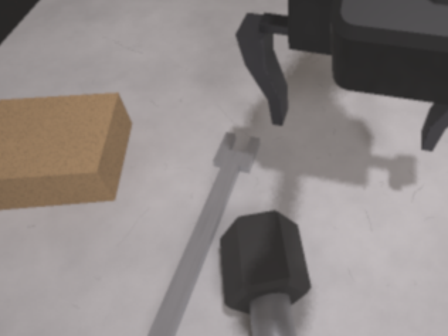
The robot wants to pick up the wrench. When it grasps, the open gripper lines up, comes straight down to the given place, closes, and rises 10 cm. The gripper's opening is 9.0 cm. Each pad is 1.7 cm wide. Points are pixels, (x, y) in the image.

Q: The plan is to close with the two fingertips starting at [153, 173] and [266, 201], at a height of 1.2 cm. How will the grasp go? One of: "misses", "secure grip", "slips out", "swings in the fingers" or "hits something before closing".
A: misses
